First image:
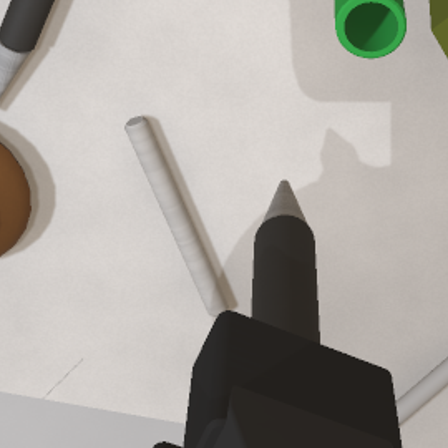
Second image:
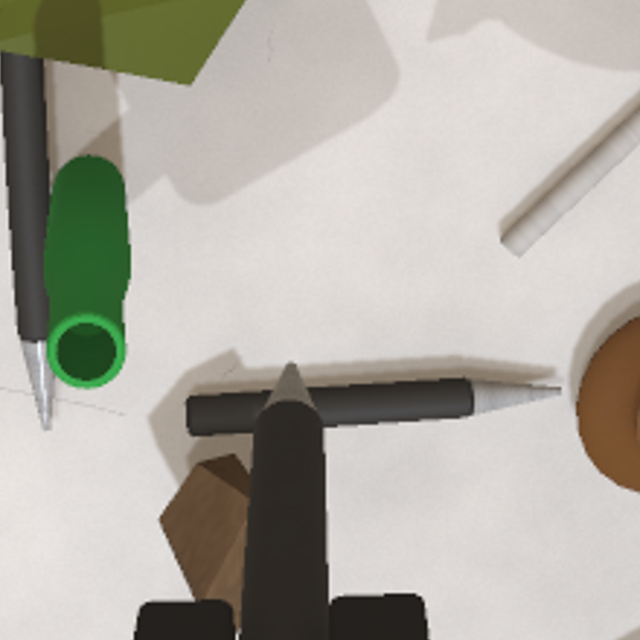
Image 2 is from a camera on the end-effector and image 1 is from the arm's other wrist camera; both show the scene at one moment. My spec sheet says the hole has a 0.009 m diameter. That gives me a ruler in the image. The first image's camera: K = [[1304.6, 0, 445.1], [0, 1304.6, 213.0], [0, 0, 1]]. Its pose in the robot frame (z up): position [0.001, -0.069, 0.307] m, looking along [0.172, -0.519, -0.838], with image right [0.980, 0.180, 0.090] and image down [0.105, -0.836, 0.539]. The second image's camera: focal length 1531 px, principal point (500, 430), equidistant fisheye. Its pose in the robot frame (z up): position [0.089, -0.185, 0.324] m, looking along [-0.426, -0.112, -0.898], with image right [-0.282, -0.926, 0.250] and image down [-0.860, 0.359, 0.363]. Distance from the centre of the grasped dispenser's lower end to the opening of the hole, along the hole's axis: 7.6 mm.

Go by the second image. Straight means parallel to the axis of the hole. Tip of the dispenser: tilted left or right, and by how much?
Right by 8°

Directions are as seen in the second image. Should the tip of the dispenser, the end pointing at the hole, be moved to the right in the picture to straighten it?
No

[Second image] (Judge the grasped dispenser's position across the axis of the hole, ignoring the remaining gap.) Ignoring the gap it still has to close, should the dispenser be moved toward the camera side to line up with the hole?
Yes

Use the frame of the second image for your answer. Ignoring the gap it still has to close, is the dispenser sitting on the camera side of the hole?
No

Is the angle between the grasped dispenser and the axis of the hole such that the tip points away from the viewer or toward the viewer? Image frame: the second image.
Toward

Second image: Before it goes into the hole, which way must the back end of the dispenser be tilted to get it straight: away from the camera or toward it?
The back end must be tilted 2° toward the camera.

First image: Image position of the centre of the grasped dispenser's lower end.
(284, 184)

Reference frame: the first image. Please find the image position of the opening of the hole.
(371, 27)

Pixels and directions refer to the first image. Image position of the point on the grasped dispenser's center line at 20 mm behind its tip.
(284, 234)

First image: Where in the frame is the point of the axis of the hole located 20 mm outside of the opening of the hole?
(376, 82)

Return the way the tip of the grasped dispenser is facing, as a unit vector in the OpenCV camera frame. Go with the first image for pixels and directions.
[-0.11, -0.41, 0.90]

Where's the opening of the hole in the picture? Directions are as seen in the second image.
(86, 351)

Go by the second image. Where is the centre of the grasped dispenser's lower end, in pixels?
(291, 367)

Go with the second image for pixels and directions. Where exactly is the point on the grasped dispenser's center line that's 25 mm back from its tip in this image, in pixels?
(288, 439)

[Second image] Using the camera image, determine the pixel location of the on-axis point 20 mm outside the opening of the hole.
(86, 399)

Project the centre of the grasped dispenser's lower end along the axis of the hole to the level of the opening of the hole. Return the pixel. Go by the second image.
(284, 350)

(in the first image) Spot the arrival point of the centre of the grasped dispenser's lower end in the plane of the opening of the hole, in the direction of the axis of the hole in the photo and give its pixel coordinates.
(285, 161)
